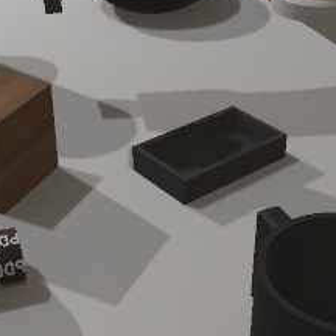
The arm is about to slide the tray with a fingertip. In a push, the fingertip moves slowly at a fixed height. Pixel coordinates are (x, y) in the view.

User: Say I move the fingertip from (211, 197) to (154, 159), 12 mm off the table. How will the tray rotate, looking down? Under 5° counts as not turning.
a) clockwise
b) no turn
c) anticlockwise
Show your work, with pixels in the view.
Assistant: In the view, it goes mostly left.
The center of mass is at (210, 155). Projected to the push's height, it's at (210, 149).
The push's line passes below the center of mass.
Pushing left, below the center of mass, turns it clockwise.
Answer: a
